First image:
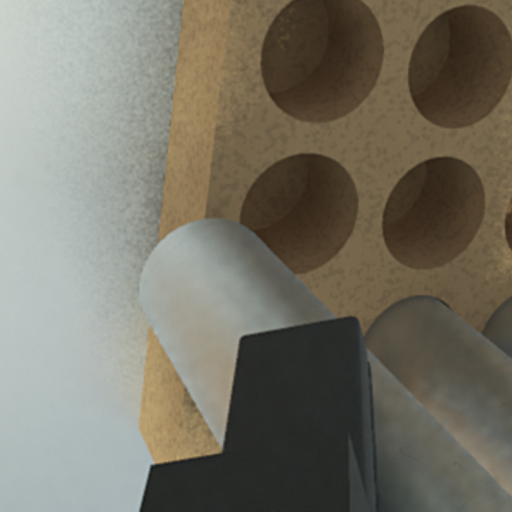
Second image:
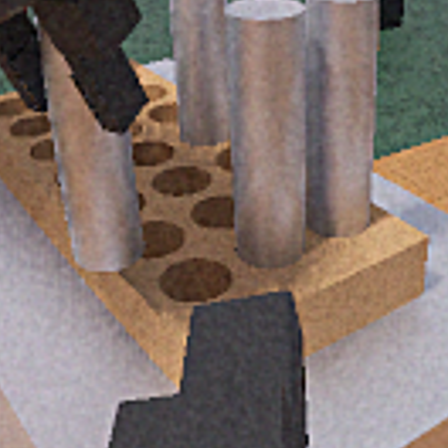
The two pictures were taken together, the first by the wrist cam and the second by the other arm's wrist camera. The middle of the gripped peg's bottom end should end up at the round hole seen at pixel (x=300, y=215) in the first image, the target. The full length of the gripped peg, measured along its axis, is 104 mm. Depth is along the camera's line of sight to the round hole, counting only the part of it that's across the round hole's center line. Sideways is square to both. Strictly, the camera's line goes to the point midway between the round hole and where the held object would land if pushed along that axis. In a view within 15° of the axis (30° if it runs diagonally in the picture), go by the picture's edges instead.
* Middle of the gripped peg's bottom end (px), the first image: (206, 282)
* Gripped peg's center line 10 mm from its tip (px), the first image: (226, 308)
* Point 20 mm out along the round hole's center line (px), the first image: (350, 258)
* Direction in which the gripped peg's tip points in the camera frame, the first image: [-0.43, -0.30, 0.85]
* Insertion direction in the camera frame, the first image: [-0.43, -0.30, 0.85]
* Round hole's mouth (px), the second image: (151, 239)
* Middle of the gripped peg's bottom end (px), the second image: (109, 251)
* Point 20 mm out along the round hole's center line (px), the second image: (145, 187)
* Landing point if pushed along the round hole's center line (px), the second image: (112, 271)
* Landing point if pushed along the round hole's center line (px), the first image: (192, 264)
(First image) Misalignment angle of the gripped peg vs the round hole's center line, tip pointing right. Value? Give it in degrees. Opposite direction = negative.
0.1
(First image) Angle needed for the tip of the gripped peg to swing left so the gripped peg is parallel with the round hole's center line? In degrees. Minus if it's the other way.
0.1
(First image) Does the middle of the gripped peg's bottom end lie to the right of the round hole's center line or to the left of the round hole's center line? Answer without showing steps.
Left
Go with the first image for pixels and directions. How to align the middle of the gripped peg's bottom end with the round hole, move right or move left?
Right
